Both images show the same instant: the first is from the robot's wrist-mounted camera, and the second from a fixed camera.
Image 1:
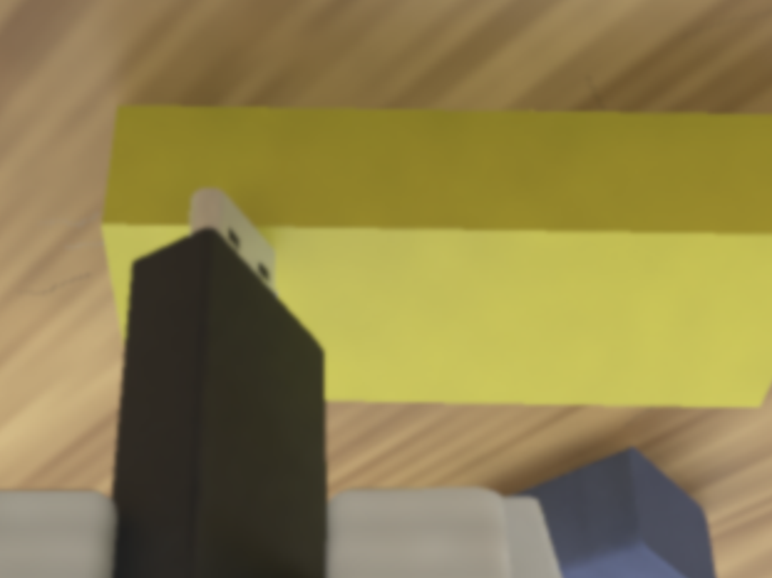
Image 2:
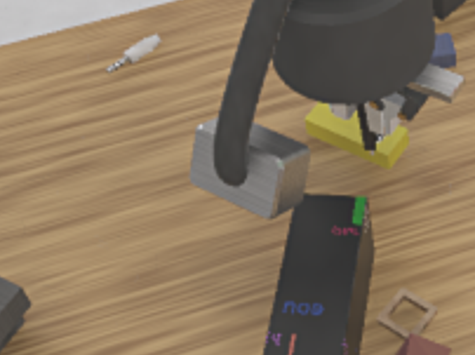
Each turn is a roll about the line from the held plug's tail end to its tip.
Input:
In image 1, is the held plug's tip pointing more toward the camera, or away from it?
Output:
away

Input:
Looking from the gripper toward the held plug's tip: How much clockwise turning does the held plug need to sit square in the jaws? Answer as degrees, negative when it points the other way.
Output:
31

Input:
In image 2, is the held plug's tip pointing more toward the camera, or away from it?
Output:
away
